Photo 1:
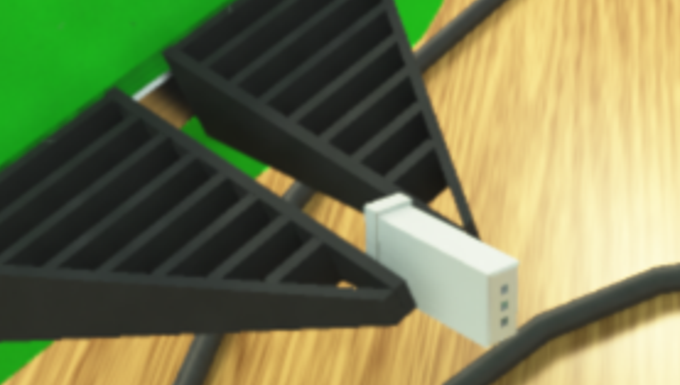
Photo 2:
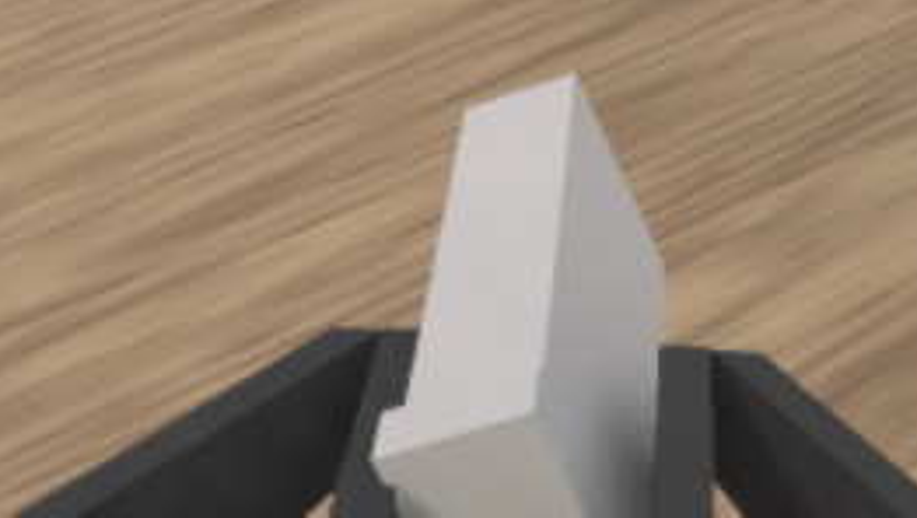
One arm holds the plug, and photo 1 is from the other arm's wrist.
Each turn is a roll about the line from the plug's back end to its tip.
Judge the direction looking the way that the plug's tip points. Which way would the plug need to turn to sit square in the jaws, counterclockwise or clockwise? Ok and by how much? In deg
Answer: Clockwise, 24 degrees
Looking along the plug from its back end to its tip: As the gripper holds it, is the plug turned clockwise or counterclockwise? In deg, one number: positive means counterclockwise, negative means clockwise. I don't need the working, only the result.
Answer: 24
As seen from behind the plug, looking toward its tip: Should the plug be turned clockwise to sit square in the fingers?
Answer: Yes
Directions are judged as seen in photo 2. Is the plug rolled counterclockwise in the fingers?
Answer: Yes
